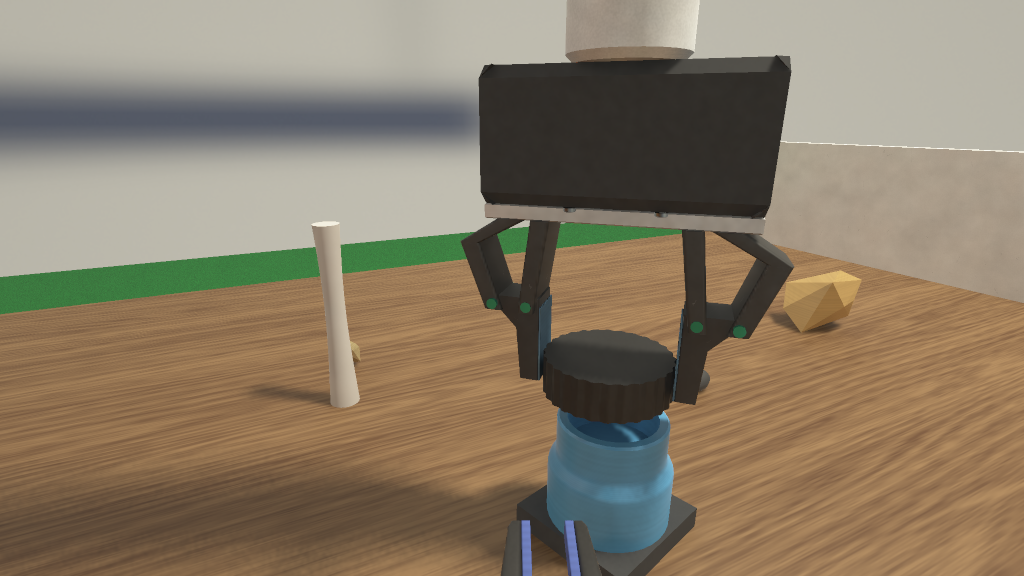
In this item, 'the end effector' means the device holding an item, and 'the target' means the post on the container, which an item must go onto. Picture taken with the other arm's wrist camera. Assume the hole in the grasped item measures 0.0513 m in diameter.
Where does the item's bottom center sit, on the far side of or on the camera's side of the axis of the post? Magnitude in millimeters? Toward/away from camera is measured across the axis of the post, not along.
1.9 mm to the camera's side
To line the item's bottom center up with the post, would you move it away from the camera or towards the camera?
Away
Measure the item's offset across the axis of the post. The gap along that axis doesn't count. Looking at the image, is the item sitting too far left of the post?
Yes
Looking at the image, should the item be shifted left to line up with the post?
No
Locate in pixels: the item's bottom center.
(606, 389)
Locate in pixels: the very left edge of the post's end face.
(559, 410)
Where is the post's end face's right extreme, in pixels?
(668, 422)
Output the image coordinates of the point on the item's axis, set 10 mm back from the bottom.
(607, 368)
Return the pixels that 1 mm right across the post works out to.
2.3
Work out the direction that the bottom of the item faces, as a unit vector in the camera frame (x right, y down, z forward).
[0.00, 0.95, 0.32]
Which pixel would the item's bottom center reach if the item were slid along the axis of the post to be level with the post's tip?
(604, 417)
